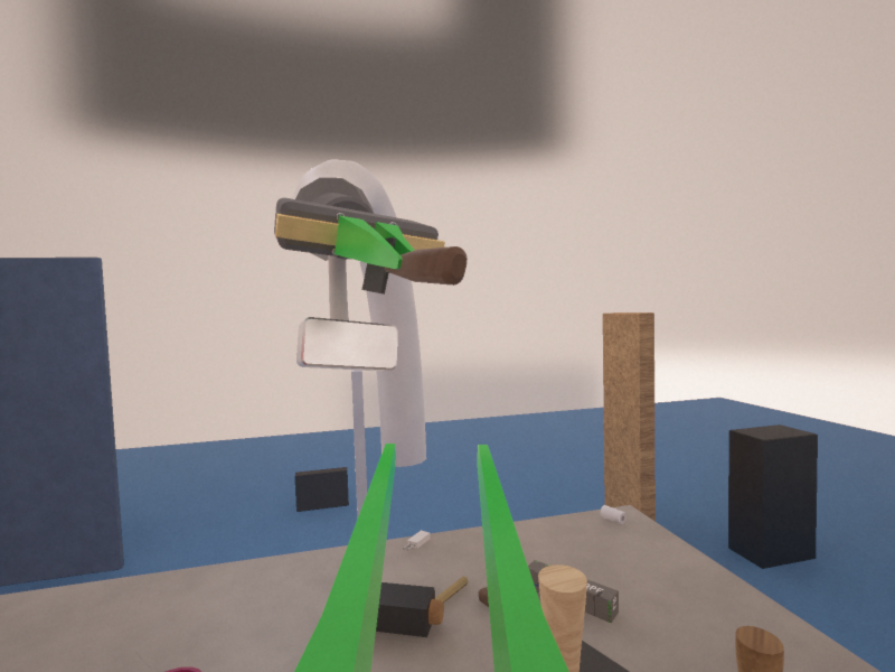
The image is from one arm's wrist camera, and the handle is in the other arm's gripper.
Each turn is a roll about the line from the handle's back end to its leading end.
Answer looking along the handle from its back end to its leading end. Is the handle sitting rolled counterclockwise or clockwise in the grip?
Counterclockwise
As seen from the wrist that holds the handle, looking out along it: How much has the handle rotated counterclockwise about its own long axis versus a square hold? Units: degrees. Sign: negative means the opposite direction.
6
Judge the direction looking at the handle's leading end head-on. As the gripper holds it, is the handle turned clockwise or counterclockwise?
Clockwise
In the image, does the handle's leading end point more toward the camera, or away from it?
Toward
